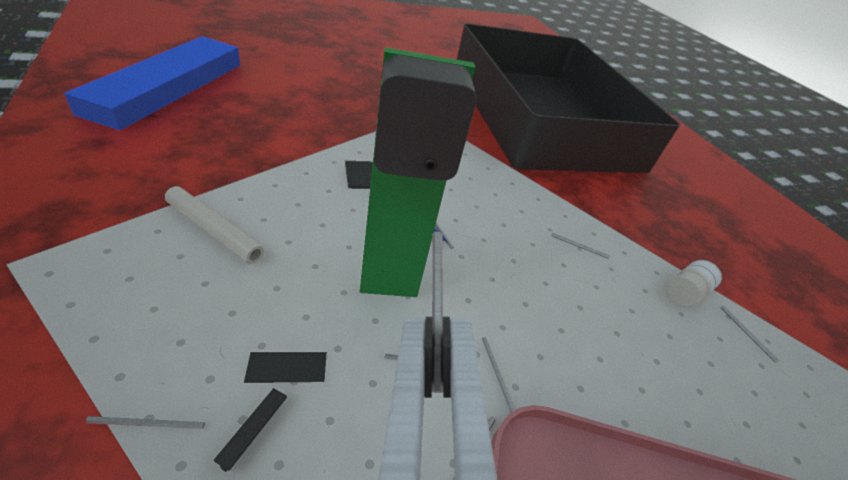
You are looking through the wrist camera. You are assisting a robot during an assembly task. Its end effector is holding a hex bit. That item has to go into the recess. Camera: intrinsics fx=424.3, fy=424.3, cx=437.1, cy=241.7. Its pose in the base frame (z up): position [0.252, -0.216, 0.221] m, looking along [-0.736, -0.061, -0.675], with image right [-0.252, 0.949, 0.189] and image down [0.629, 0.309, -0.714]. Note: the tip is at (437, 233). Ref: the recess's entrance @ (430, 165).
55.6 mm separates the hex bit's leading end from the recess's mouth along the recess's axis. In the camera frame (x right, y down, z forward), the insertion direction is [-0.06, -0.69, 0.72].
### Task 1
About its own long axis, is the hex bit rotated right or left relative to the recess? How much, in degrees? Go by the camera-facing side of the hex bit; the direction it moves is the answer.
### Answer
Hard to tell from this view: probably between 37° left and 1° right. I'd look again from closer, or from another side.

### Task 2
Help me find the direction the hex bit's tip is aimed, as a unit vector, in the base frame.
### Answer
[-0.90, -0.30, 0.31]

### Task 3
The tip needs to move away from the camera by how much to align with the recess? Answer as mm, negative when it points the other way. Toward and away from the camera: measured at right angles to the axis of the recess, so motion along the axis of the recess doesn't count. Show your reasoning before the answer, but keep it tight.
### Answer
Tip at (437, 233), recess at (430, 165)
Gap along the axis ≈ 55.6 mm
Pushed straight in, it lands at (430, 144)
Its miss has a component of 21.6 px towards the camera
Scale that way ≈ 1.99 px/mm
Offset = 21.6 / 1.99 = 10.9 mm
So: 10.9

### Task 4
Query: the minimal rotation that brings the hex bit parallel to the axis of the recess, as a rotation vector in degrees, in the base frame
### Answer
[6, -17, 0]

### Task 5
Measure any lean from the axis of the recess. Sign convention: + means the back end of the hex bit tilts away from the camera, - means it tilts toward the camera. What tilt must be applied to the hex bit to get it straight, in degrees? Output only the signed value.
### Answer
-18

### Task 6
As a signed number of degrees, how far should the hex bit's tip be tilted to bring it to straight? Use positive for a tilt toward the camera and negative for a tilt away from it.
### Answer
-18°

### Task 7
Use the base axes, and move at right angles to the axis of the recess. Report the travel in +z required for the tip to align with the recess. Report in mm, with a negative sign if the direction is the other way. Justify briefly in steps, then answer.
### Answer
Move right ≈ -0.6 mm, along [-0.30, 0.92, 0.25]
Move away from the camera ≈ 10.8 mm, along [-0.08, 0.23, -0.97]
z: -0.6 × 0.25 + 10.8 × -0.97 = -10.6 mm
So: -10.6

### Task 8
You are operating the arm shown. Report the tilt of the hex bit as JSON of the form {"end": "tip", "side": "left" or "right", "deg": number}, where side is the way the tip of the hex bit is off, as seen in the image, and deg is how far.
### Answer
{"end": "tip", "side": "right", "deg": 4}

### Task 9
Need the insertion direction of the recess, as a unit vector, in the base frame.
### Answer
[-0.95, -0.31, 0.00]

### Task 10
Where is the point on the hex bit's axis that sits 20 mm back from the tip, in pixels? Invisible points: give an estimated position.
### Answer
(437, 290)

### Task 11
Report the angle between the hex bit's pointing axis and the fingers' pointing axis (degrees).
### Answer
45

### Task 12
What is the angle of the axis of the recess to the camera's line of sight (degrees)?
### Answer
34

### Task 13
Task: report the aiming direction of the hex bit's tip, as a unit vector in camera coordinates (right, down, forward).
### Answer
[0.00, -0.88, 0.47]

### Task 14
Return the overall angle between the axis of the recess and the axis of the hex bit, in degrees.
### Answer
18
